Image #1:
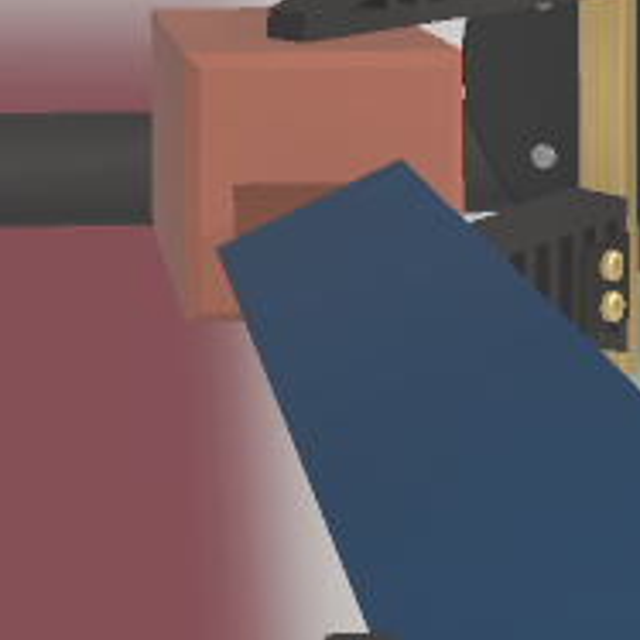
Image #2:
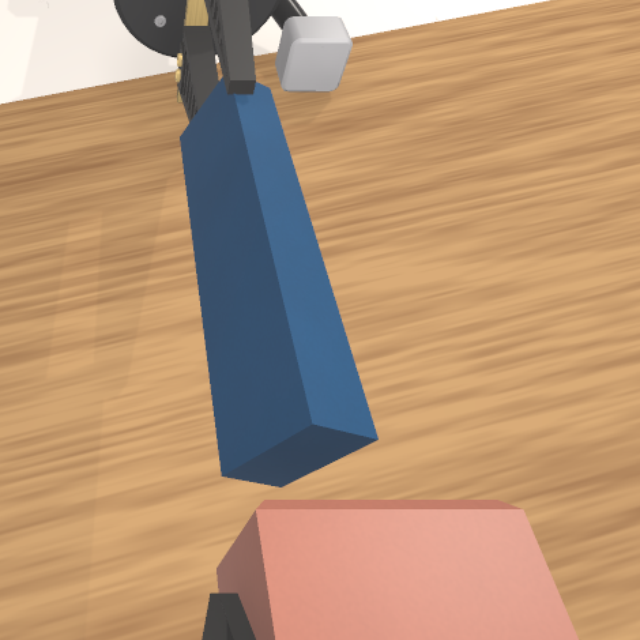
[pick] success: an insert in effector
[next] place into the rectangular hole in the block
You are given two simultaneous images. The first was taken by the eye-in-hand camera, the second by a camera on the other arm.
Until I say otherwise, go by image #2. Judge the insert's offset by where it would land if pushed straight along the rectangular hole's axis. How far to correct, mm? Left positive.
0.8 mm

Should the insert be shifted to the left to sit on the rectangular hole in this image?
Yes

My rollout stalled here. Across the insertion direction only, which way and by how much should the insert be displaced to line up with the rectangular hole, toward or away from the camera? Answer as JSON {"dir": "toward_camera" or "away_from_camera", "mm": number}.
{"dir": "toward_camera", "mm": 3.4}

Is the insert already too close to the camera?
No

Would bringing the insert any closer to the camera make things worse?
No
